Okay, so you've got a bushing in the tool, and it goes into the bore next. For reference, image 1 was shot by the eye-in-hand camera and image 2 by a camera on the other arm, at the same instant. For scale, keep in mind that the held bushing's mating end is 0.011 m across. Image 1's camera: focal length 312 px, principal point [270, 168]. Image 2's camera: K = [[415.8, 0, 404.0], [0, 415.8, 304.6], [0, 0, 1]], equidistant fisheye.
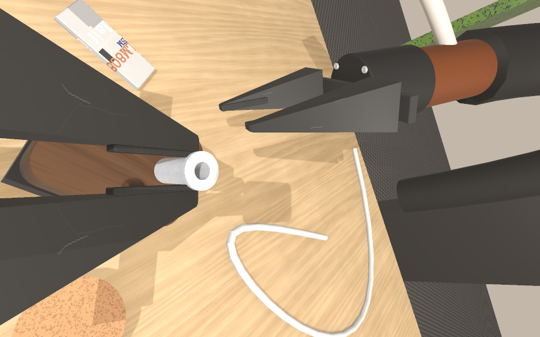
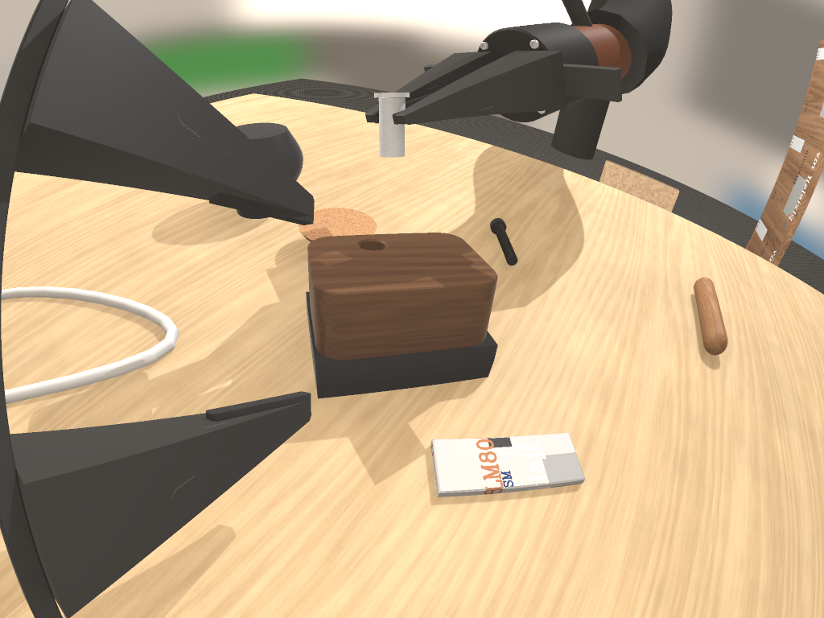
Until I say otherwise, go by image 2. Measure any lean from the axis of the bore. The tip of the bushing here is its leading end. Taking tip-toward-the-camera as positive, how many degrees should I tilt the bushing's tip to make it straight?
-2 degrees
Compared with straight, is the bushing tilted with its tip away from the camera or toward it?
It's tilted with its tip toward the camera.
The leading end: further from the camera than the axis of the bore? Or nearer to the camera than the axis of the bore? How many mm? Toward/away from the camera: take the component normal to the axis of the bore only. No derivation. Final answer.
3.6 mm nearer
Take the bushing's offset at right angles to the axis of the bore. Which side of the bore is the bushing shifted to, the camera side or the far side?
The camera side, 3.6 mm.
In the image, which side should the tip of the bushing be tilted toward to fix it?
Left
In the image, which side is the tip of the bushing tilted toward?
Right
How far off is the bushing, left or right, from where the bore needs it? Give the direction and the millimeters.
6.6 mm right
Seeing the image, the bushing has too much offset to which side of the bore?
The right
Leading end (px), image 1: [166, 170]
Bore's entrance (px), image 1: [134, 189]
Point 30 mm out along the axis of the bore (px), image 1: [158, 187]
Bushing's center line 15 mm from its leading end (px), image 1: [184, 170]
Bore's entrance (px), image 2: [372, 244]
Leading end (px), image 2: [392, 155]
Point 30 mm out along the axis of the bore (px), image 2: [375, 183]
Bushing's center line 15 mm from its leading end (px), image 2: [391, 121]
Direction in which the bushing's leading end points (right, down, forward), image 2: [0.00, 0.88, 0.48]
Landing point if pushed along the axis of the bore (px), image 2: [386, 248]
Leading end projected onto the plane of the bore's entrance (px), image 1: [128, 176]
